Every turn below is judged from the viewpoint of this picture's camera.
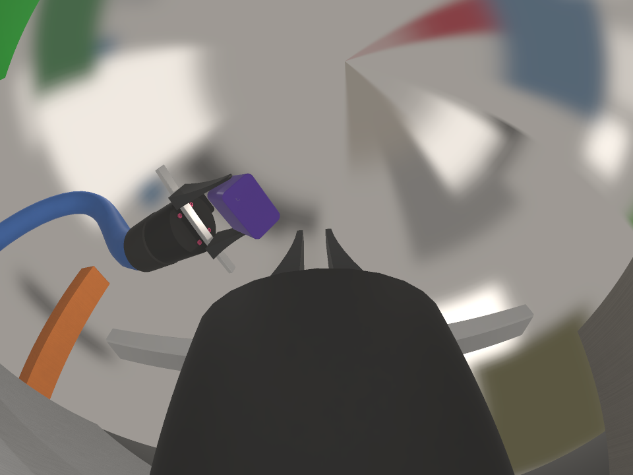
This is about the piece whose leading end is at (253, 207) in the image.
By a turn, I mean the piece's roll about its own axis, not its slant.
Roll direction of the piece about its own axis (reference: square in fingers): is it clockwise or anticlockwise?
anticlockwise

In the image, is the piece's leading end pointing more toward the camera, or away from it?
toward
